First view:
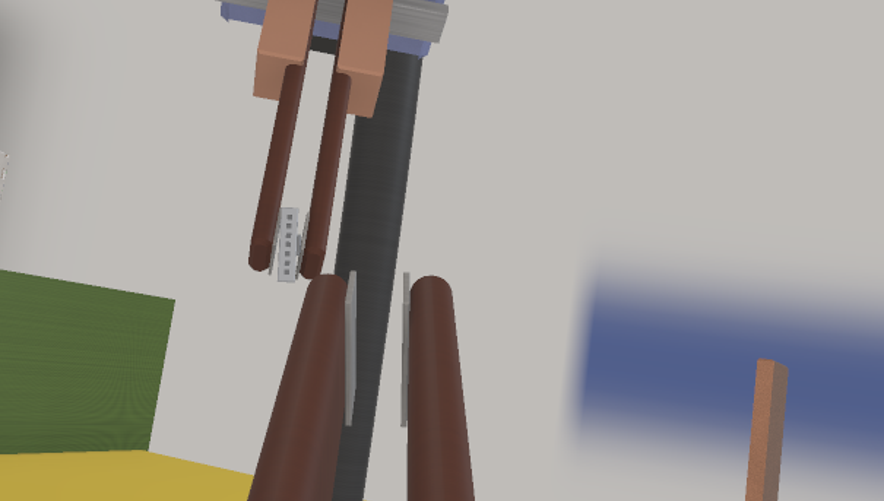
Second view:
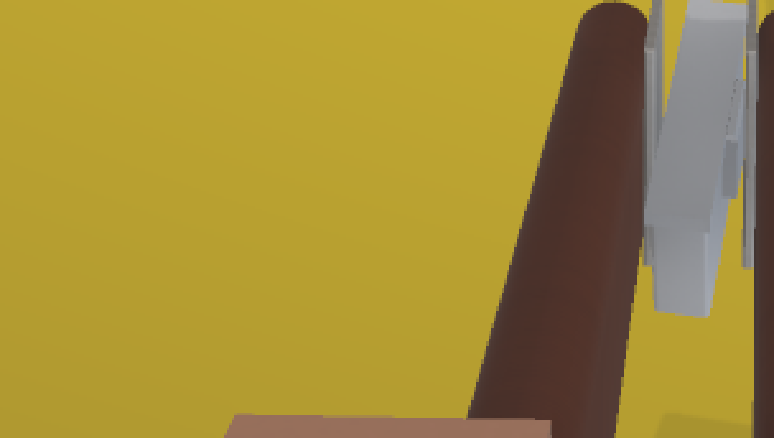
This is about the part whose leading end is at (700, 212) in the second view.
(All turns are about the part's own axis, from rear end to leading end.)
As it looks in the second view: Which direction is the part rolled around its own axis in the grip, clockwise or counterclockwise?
clockwise
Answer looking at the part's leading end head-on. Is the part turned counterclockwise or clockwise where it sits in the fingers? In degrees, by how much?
7° counterclockwise
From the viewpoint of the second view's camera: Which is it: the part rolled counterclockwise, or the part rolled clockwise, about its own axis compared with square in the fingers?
clockwise
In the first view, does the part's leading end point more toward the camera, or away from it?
toward
